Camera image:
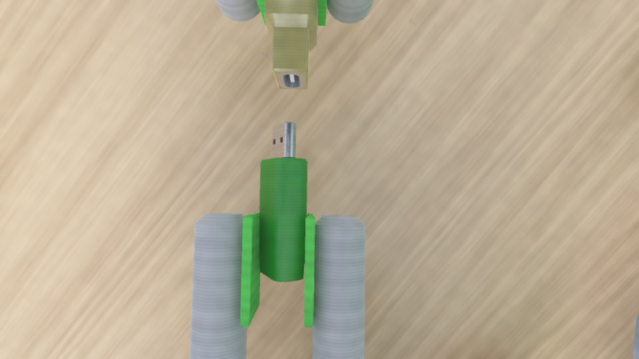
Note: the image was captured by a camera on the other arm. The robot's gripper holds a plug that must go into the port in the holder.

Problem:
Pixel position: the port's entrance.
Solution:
[291, 81]
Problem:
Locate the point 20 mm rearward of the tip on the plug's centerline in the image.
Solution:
[282, 224]
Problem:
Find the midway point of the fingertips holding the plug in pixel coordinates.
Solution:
[281, 214]
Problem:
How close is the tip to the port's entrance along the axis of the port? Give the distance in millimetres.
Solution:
9 mm
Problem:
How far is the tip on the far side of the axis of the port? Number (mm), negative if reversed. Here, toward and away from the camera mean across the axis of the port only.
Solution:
1
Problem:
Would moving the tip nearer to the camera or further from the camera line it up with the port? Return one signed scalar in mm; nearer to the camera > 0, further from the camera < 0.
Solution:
1
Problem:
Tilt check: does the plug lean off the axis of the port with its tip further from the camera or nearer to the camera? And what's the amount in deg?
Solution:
0°
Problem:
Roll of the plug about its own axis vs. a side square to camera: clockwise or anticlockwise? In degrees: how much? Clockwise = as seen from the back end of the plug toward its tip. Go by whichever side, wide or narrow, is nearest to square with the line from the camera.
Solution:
24° clockwise
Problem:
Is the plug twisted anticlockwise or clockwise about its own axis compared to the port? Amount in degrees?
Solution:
28° clockwise
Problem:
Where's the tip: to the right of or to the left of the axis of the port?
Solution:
left
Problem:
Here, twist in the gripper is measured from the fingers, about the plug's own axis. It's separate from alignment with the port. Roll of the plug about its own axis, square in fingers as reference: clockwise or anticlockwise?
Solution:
clockwise
